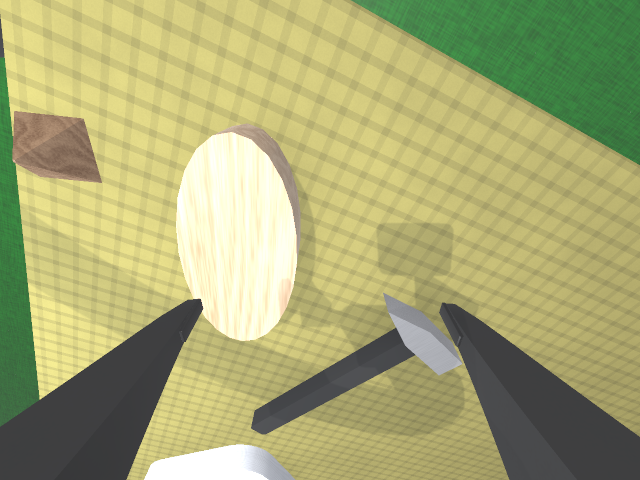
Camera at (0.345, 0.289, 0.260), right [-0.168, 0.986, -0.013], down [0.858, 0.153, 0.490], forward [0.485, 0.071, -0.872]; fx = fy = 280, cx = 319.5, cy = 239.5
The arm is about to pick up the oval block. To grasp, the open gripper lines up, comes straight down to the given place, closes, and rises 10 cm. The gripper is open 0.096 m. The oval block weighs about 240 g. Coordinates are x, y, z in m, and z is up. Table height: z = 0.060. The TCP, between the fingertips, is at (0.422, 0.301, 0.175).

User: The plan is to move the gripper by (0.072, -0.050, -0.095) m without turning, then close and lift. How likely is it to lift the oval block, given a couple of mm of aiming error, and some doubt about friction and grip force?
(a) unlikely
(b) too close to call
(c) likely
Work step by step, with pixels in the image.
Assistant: Open fingertips: (187, 280) and (305, 282)
Their height above the table: 0.019 m
Way in: clear.
The fingers overlap it by 0.018 m from their tips.
Width at the pads: 0.074 m
Once gripped, the pads press on it about 10° from head-on.
Weight: about 240 g
Center of mass: (244, 244), 0.035 m horizontally from the middle of where it's gripped
The pads can hold that.
Answer: c

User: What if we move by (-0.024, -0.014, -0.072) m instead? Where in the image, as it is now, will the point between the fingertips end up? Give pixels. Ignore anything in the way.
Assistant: (305, 185)

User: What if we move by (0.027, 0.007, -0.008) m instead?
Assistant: (326, 337)

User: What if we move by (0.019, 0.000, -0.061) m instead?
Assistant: (316, 260)

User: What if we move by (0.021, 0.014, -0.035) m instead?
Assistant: (339, 293)
